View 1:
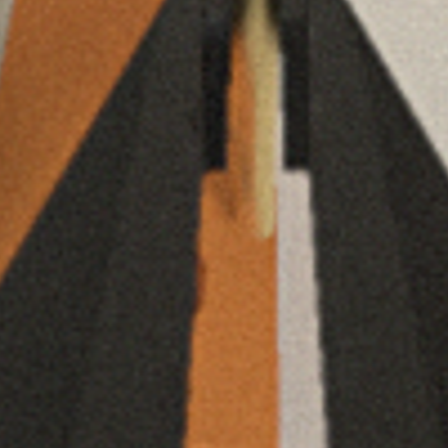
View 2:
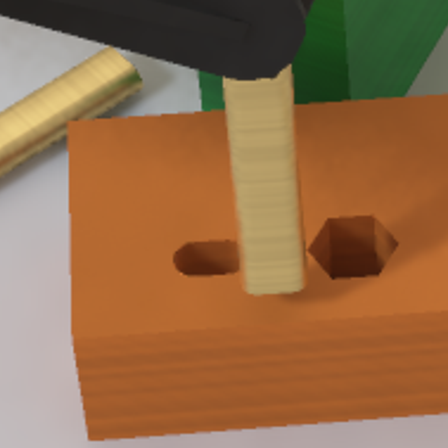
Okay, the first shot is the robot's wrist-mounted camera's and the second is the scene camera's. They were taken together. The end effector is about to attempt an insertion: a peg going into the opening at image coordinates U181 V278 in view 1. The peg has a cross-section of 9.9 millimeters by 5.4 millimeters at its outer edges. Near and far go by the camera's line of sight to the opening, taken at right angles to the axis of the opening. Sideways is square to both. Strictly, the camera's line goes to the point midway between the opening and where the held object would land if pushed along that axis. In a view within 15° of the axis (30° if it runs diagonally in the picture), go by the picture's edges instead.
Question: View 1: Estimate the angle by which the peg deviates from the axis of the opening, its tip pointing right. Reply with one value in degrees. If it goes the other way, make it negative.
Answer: 13.1
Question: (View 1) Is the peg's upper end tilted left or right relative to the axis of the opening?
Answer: left
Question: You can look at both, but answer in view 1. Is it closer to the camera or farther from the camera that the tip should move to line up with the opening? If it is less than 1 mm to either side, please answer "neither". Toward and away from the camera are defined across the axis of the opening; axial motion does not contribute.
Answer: closer
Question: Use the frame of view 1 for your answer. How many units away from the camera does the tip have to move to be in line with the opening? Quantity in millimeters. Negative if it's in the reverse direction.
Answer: -12.1
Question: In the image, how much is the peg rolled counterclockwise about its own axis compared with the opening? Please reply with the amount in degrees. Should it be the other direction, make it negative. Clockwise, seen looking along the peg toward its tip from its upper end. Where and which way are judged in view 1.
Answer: 0.0
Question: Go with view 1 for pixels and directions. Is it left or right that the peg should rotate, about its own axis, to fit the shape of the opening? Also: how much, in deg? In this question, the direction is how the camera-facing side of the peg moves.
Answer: 0.0°
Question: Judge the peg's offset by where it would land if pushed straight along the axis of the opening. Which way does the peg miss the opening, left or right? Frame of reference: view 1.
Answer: right
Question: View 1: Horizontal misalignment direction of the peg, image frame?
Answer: right
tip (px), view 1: (255, 208)
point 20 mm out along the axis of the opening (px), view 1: (213, 202)
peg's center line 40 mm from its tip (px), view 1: (255, 32)
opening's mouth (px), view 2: (211, 257)
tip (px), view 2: (274, 283)
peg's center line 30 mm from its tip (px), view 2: (260, 115)
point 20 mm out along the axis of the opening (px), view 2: (201, 169)
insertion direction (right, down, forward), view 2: [-0.01, 0.63, 0.78]
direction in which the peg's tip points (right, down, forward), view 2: [0.01, 0.80, 0.60]
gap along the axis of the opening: 4.2 mm
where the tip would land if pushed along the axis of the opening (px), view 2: (276, 301)
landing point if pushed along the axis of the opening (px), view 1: (249, 223)
